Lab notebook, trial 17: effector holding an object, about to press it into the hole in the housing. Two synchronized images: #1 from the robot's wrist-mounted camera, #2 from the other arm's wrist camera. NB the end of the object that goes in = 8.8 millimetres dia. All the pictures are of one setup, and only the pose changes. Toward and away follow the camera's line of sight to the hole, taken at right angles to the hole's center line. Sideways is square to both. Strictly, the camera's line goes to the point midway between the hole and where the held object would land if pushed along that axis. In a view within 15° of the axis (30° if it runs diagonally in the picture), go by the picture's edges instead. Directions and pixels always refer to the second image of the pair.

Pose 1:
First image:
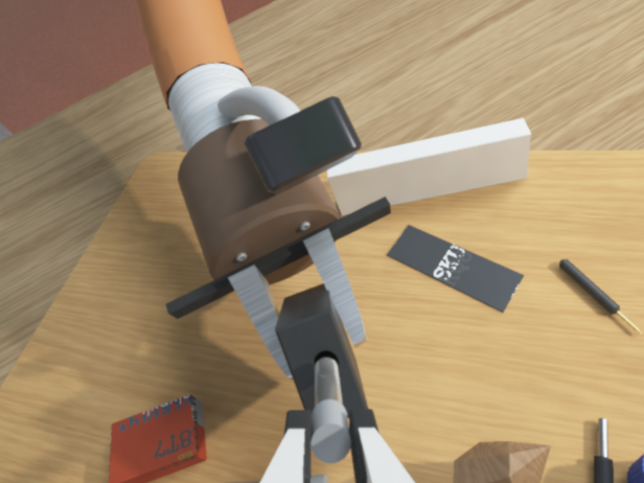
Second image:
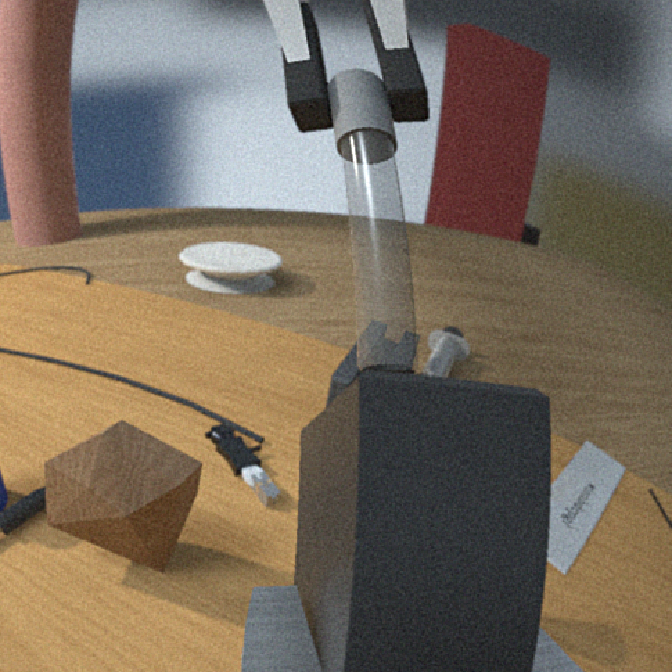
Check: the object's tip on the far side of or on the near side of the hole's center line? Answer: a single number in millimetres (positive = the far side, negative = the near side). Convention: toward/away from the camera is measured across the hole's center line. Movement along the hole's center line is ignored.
0.0
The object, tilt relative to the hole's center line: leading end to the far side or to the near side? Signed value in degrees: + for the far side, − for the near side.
0
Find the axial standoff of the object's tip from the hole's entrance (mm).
5.0

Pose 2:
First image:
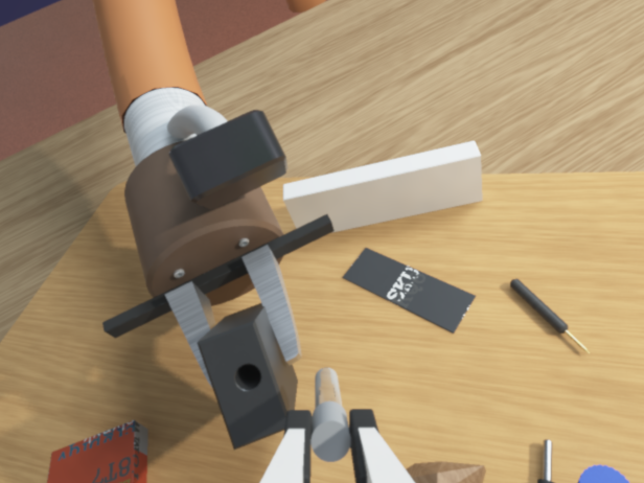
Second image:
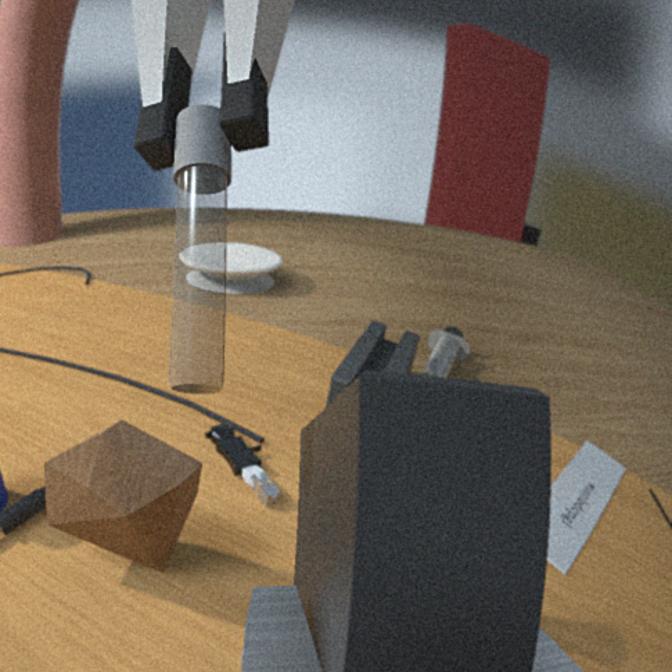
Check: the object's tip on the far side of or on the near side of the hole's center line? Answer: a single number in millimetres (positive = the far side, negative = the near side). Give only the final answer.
7.1
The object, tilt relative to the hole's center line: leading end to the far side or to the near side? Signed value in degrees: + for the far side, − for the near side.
0
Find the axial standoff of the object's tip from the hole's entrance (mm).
3.1

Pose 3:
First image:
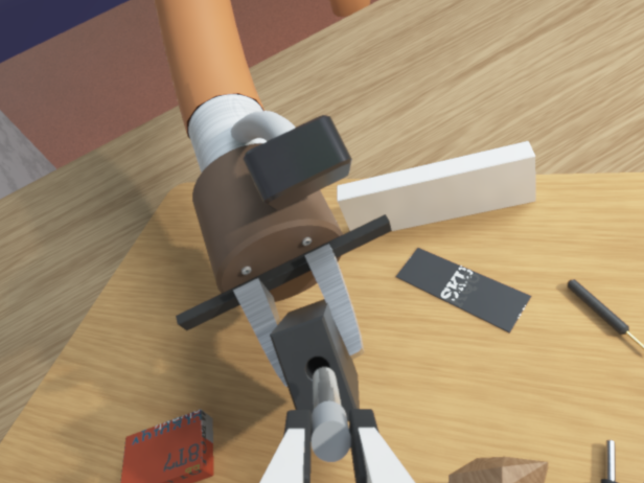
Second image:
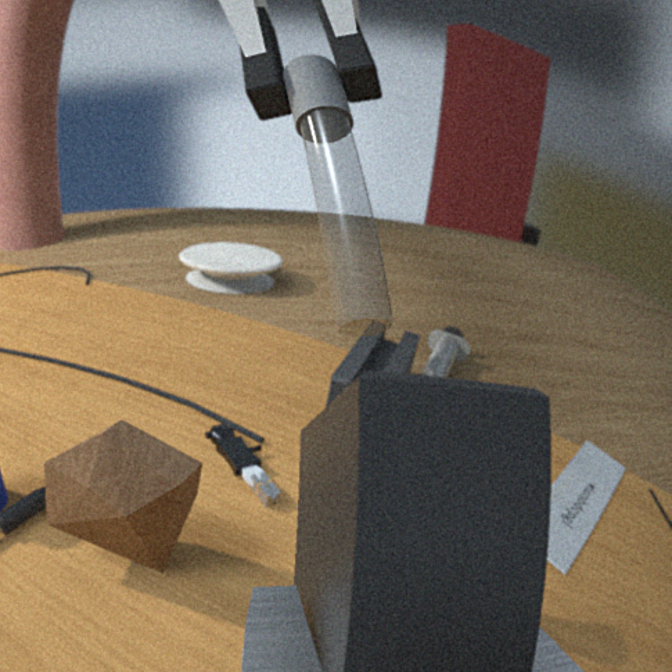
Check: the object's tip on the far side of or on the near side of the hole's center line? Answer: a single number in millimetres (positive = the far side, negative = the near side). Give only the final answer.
0.5
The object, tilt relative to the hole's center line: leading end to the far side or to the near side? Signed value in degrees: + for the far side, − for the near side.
0
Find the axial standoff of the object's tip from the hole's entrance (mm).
11.7

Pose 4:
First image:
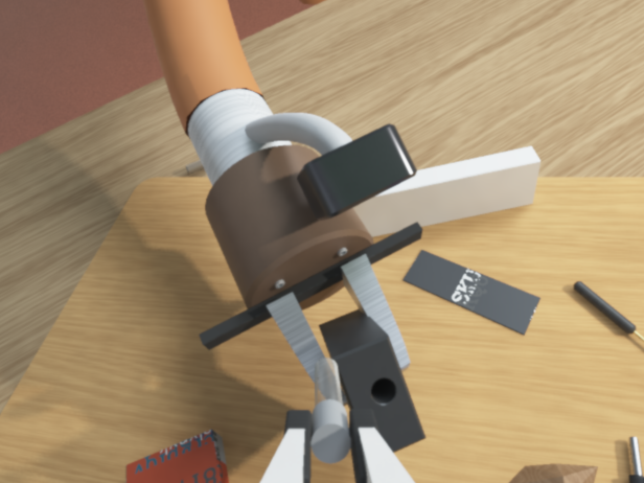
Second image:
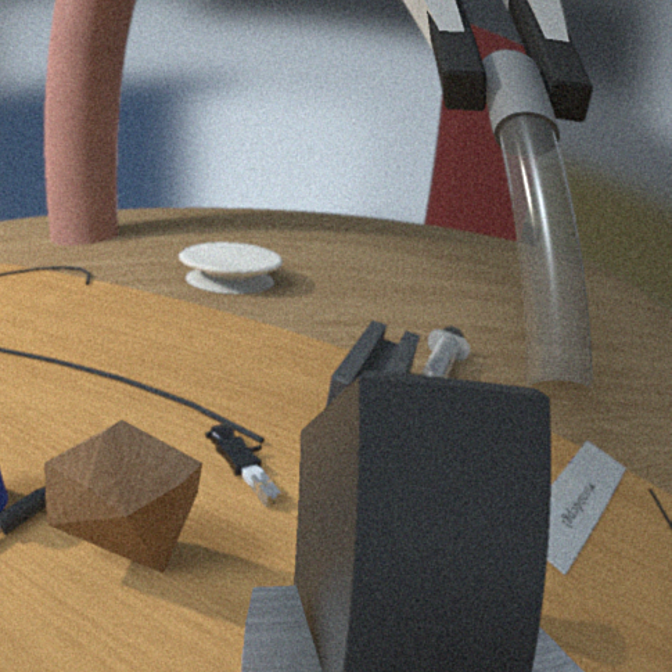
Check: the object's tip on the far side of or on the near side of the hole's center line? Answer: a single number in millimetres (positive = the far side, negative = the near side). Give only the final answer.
-7.0
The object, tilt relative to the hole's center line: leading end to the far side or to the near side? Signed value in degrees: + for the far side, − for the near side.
-4
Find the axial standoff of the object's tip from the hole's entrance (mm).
0.5

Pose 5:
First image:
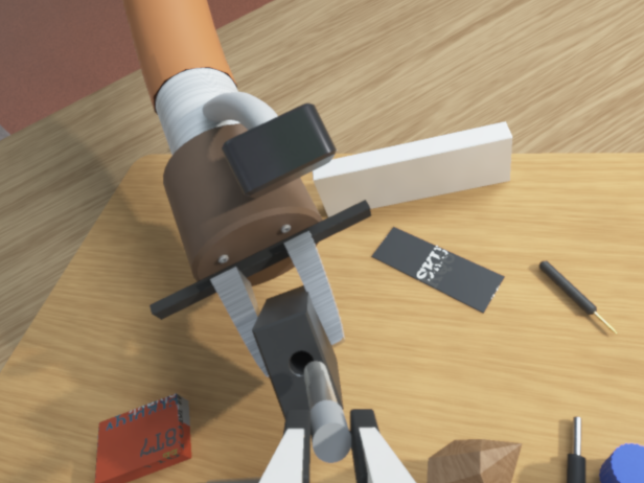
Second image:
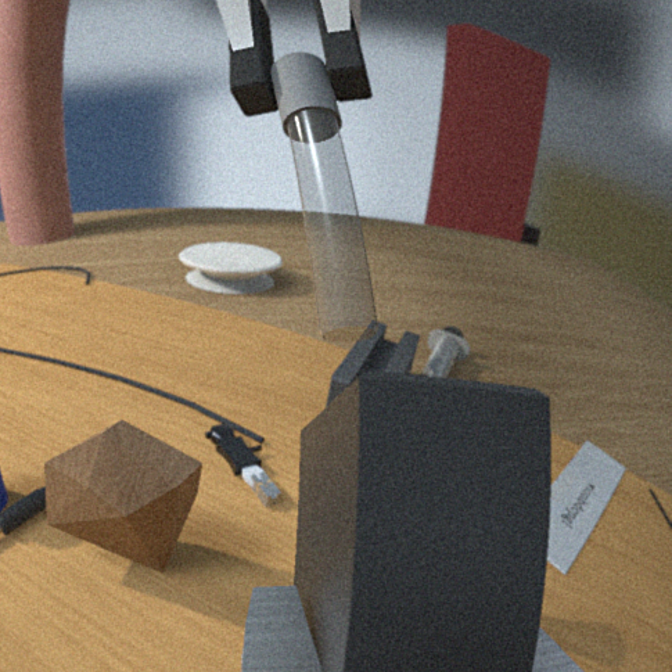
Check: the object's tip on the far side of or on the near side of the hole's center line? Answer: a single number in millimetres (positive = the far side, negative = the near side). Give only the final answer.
0.1
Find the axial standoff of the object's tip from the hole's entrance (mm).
10.5

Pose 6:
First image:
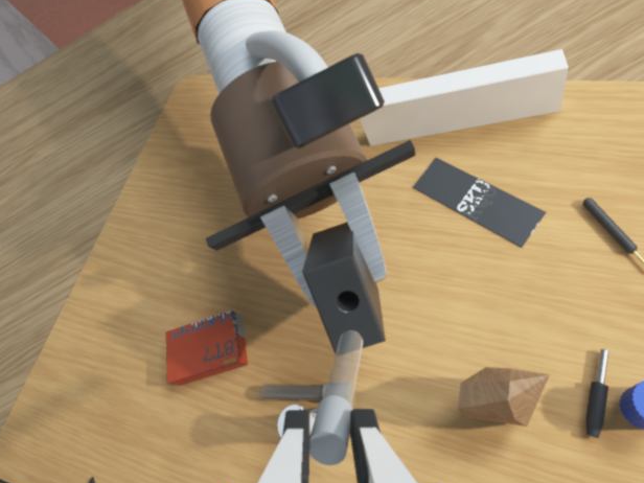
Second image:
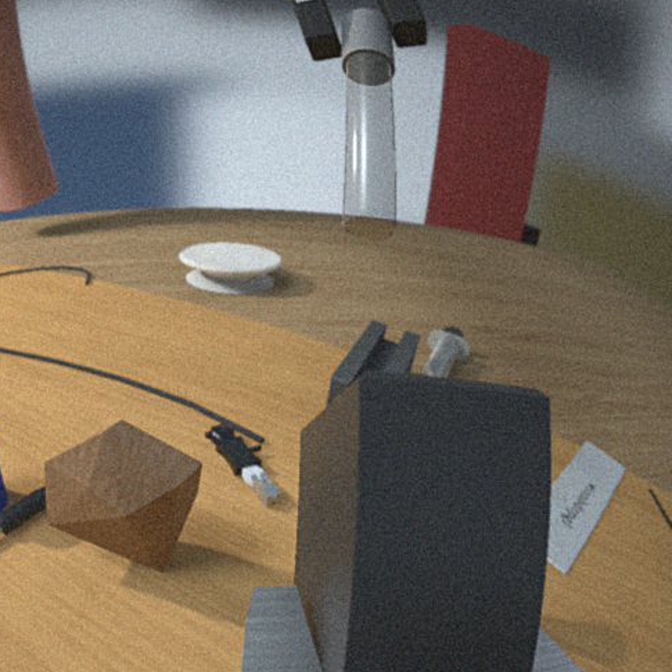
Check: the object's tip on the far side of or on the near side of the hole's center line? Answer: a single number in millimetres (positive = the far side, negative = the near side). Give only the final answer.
2.2
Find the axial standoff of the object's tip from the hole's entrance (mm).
29.6
